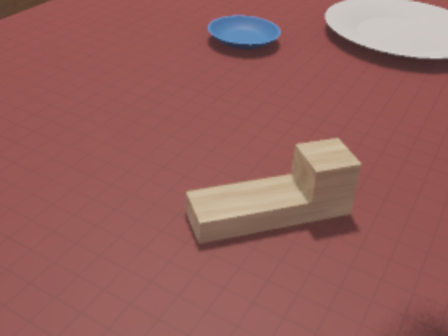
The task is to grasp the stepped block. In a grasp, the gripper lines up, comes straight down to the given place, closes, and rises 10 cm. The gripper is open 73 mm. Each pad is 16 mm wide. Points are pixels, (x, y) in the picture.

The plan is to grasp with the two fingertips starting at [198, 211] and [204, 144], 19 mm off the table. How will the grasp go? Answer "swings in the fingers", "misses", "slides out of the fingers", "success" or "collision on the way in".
misses
